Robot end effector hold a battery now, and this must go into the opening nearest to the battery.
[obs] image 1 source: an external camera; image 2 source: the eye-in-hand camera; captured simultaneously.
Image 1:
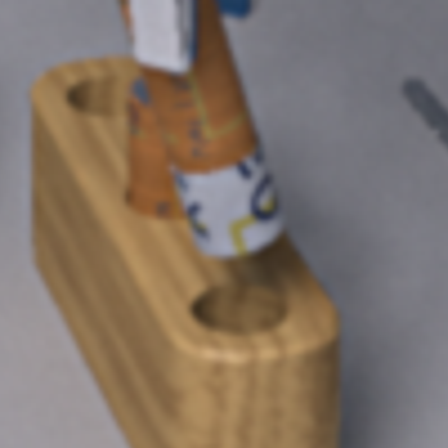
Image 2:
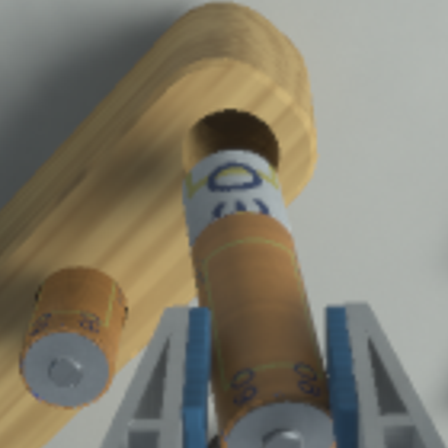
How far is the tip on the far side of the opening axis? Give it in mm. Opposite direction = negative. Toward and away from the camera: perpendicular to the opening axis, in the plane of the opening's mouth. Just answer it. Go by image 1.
0.0
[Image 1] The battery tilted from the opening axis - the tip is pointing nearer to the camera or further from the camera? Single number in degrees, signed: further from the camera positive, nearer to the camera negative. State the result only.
-0.1
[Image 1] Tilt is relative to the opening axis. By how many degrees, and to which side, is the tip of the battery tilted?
15.7° to the right
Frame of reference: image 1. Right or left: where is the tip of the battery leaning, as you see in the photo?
right
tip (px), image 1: [239, 232]
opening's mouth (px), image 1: [239, 309]
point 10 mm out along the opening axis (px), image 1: [239, 253]
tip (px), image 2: [230, 189]
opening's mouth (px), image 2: [231, 155]
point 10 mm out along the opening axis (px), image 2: [230, 179]
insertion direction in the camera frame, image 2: [-0.01, -0.41, 0.91]
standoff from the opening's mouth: 13.5 mm
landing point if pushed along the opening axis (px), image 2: [231, 155]
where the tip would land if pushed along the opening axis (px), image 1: [239, 309]
